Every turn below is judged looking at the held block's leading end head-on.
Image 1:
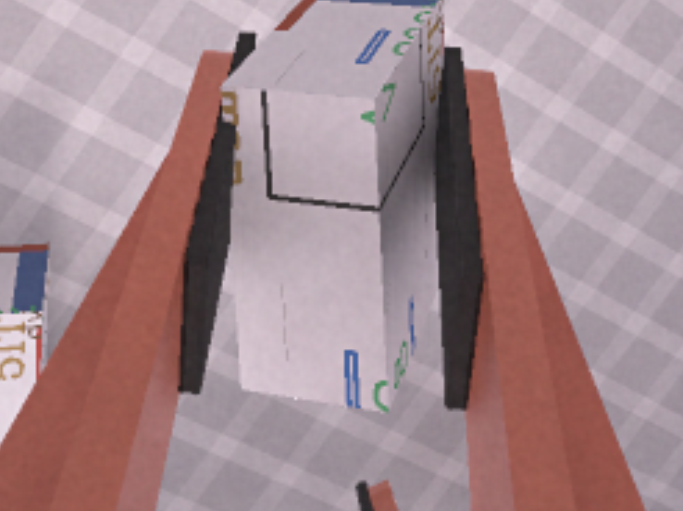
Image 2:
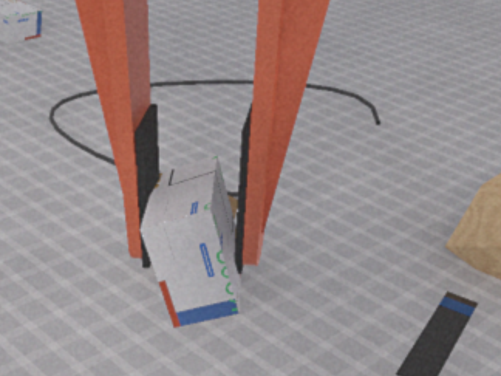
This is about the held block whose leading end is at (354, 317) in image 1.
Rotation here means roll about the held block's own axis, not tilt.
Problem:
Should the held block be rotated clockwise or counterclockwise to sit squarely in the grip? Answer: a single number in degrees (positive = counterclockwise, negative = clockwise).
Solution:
-17
